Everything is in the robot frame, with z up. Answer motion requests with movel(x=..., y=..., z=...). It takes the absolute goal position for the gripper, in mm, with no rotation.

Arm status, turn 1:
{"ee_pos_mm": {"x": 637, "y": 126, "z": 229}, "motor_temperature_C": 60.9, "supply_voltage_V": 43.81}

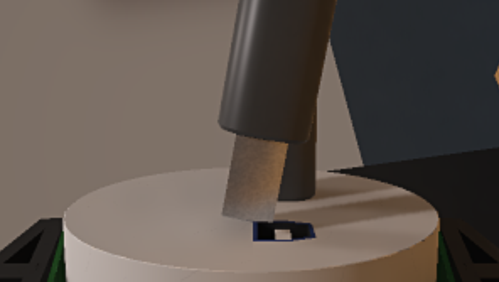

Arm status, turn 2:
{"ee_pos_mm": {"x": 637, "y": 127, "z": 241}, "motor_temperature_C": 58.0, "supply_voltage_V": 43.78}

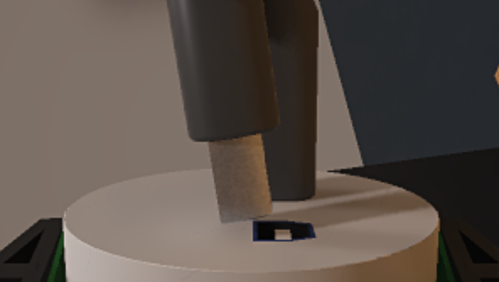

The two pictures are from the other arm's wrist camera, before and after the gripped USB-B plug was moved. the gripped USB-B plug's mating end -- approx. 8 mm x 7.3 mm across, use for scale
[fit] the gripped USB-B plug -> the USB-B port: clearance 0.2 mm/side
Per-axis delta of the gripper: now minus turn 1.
{"x": 0, "y": 1, "z": 12}
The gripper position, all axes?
{"x": 637, "y": 127, "z": 241}
